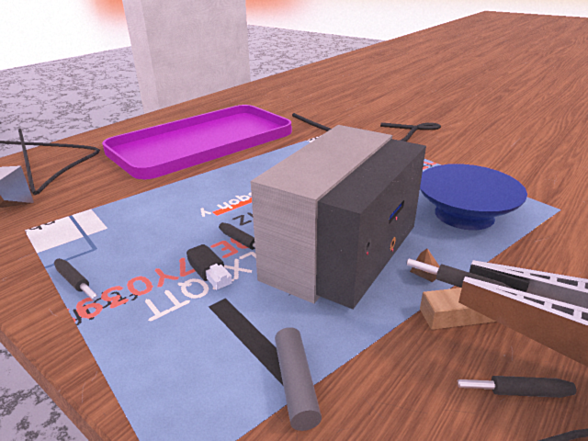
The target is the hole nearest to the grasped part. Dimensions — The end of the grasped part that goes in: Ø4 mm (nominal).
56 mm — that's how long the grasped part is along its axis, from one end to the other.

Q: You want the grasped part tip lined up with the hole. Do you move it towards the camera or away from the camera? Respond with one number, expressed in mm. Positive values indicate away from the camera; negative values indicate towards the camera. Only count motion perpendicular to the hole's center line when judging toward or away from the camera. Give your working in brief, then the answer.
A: Tip at [407, 261], hole at [367, 245]
Gap along the axis ≈ 24.1 mm
Pushed straight in, it lands at [367, 248]
Its miss has a component of 0.6 px away from the camera
Scale that way ≈ 0.52 px/mm
Offset = 0.6 / 0.52 = 1.2 mm
Answer: -1.2

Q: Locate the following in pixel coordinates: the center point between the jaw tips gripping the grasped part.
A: [465, 281]

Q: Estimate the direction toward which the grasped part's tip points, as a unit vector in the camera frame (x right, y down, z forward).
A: [-0.83, -0.26, 0.50]

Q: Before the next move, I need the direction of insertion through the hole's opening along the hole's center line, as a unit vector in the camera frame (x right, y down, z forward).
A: [-0.85, -0.27, 0.46]

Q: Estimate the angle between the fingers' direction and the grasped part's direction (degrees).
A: 2

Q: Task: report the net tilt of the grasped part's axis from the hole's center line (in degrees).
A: 3
